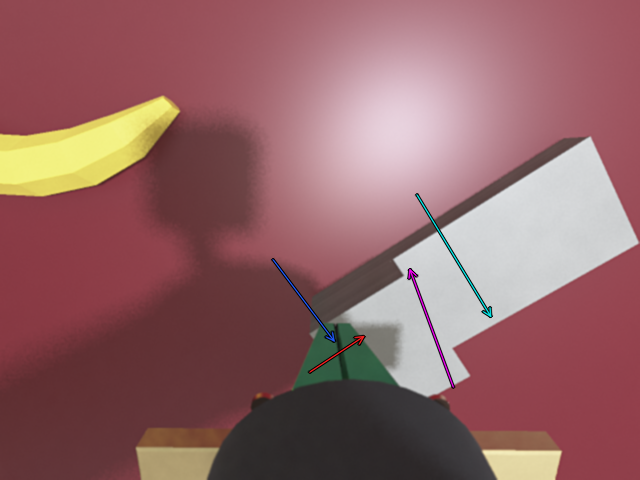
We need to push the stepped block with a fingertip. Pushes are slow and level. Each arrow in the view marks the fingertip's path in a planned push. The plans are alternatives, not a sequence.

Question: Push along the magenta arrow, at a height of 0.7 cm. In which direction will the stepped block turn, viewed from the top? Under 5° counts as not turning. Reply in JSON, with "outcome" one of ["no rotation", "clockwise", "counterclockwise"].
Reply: {"outcome": "clockwise"}

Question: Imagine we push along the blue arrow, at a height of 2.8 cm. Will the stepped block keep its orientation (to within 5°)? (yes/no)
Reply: no
